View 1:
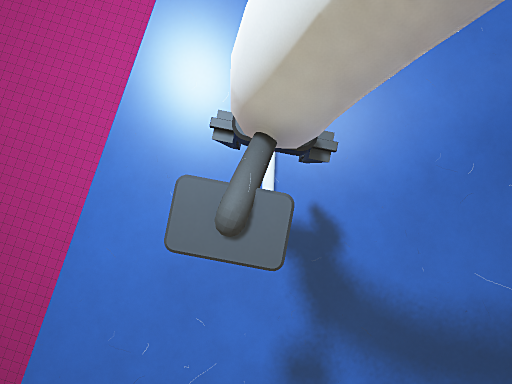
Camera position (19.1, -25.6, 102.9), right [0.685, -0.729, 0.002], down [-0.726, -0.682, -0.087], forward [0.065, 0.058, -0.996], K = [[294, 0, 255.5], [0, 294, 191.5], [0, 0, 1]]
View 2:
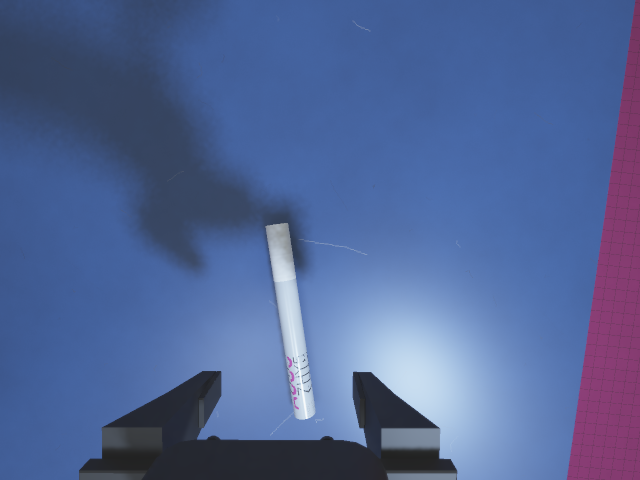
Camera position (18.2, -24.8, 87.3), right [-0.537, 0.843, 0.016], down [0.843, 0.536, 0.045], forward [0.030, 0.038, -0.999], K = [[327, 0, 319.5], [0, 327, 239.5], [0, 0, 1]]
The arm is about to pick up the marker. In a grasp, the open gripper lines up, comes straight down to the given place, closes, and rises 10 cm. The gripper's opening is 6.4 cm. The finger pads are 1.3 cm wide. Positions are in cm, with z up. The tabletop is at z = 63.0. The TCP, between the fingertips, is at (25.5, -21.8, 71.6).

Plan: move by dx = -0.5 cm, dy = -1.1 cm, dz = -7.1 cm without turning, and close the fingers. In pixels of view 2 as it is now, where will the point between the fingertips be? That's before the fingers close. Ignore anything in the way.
(286, 321)

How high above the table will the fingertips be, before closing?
1.6 cm

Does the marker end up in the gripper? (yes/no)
no

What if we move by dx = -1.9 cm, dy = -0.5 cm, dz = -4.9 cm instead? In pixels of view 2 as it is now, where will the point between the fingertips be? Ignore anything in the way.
(302, 317)

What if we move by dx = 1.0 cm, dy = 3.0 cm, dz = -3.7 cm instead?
(325, 392)

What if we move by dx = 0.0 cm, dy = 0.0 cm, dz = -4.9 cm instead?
(293, 346)

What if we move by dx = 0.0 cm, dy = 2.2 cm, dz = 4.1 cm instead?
(327, 469)
